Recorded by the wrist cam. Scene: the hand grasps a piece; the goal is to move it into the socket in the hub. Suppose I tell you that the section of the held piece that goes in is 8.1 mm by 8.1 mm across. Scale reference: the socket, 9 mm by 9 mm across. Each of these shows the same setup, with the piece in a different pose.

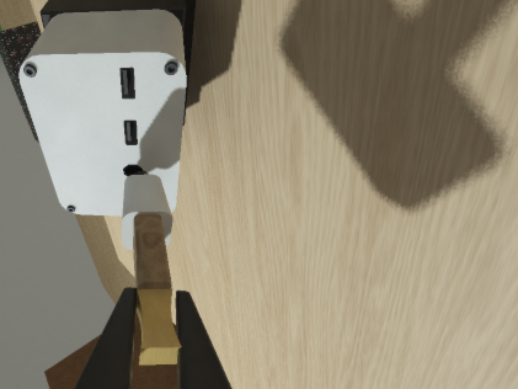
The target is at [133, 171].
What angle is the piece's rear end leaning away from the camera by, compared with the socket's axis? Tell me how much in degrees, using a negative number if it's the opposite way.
-5
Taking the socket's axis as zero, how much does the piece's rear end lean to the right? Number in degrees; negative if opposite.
7

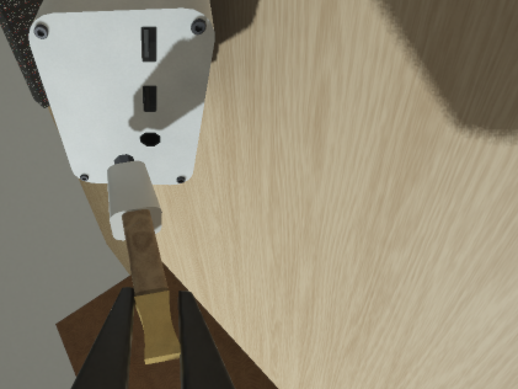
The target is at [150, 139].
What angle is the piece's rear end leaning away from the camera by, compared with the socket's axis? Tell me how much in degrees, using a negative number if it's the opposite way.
-1
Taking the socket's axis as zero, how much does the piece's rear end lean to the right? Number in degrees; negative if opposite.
14

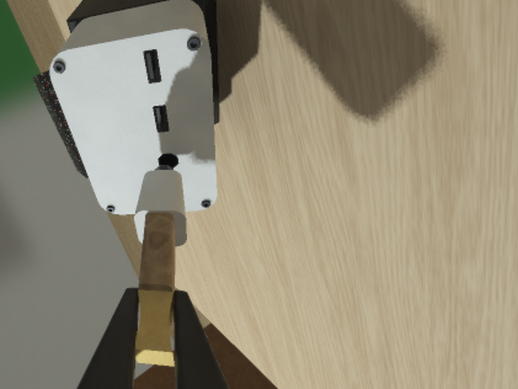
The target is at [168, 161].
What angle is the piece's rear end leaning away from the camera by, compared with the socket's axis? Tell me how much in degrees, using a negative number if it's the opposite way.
3
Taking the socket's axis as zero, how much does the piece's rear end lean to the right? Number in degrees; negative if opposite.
0

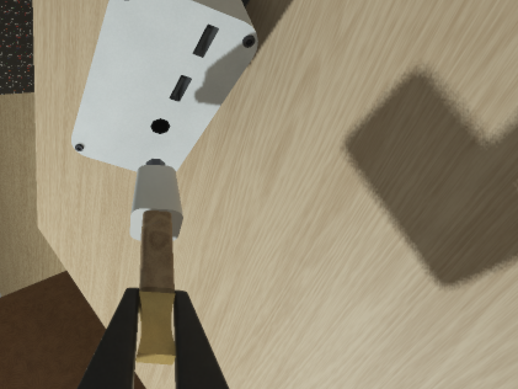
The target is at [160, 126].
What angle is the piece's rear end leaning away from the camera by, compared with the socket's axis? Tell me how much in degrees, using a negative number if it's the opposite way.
3
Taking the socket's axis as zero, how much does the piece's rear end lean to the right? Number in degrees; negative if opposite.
1

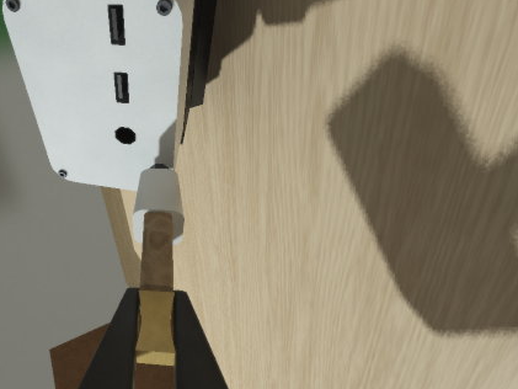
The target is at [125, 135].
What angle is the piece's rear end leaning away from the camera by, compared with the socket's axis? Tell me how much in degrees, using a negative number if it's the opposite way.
-2
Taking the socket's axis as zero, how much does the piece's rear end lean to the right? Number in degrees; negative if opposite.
9

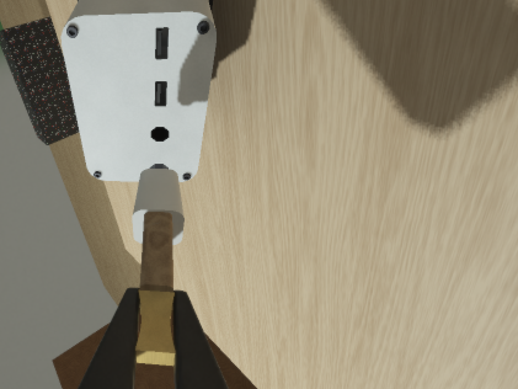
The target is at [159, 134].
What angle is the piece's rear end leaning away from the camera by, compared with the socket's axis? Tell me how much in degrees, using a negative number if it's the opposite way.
0
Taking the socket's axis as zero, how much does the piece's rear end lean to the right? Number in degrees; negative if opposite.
0

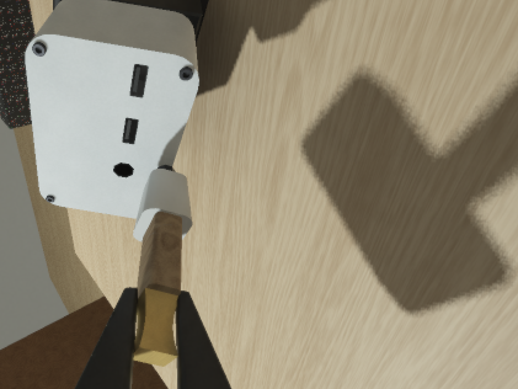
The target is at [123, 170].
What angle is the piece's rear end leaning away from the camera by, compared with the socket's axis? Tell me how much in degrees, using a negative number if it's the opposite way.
0
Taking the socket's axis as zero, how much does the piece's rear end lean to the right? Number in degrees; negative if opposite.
-2
